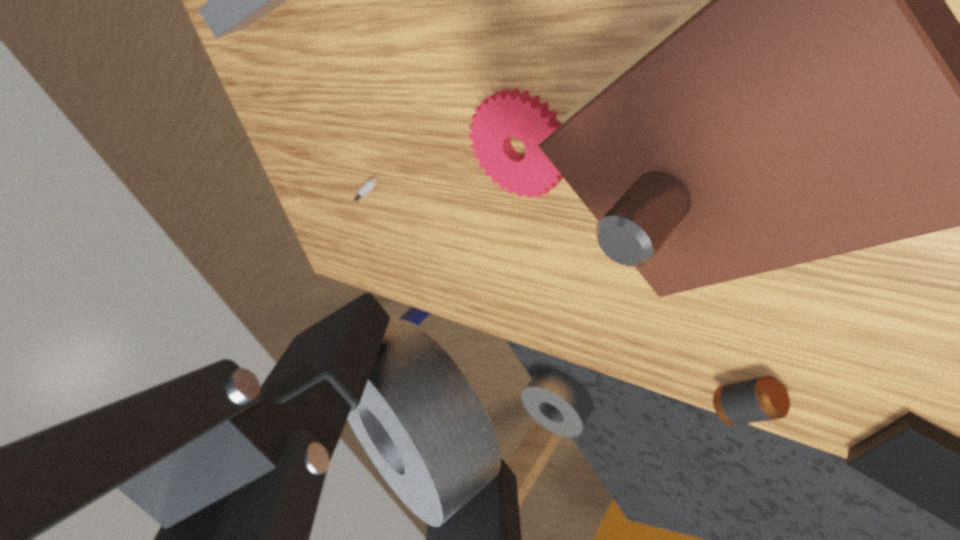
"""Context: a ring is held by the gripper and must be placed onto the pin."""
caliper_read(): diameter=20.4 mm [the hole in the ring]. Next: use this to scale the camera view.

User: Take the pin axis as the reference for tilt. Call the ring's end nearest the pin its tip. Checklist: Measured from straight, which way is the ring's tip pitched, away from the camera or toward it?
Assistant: The tip is pitched 6° away from the camera.
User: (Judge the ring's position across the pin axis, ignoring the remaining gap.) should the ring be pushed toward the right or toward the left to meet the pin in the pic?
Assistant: toward the right
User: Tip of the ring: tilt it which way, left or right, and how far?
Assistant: 11° to the left
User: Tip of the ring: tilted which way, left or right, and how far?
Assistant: 11° to the right
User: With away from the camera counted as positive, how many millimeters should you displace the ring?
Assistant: -17 mm
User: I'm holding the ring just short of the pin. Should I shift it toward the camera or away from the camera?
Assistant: I should shift it toward the camera.
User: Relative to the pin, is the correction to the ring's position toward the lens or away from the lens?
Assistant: Toward the lens
